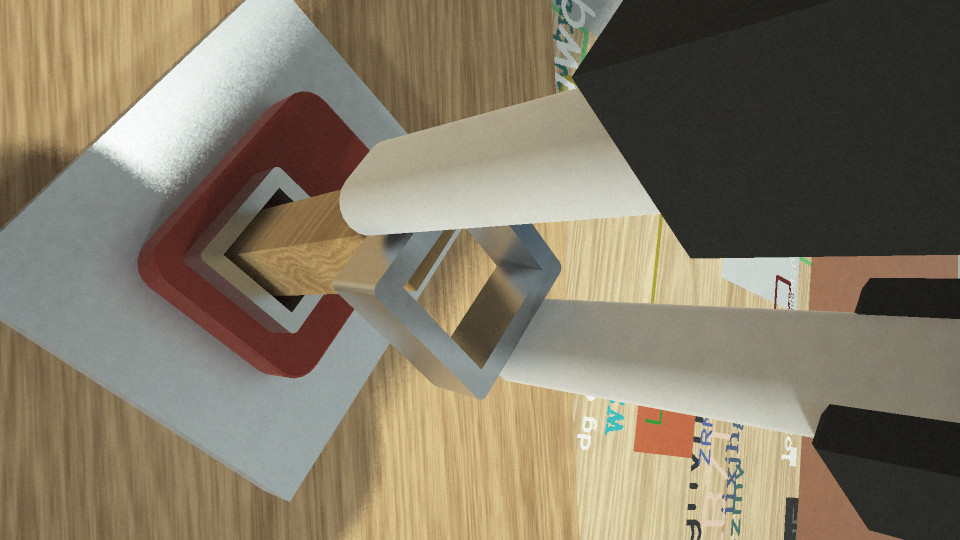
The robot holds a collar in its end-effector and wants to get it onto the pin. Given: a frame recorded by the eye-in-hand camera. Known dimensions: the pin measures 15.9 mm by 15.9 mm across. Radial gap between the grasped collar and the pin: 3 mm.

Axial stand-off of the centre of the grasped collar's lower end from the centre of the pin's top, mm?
8.8 mm
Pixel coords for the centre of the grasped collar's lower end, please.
(434, 273)
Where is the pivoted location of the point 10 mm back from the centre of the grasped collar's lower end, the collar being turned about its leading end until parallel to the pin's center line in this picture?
(471, 270)
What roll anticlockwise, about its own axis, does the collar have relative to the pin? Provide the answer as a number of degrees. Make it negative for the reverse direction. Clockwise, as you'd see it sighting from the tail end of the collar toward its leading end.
0
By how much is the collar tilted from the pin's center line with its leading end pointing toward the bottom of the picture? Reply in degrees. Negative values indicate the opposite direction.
-6
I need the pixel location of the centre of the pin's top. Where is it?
(411, 232)
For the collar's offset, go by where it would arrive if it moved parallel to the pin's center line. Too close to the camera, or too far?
Too close.
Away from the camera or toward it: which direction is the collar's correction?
Away from the camera.
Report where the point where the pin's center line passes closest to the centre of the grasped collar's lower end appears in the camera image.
(440, 227)
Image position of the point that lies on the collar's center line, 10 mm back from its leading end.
(471, 277)
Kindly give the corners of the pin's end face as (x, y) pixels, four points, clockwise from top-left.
(405, 173), (456, 229), (416, 291), (360, 235)
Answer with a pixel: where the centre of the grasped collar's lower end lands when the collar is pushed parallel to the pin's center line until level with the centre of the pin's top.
(405, 275)
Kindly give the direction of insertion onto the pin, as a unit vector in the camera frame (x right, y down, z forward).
[-0.68, 0.04, 0.74]
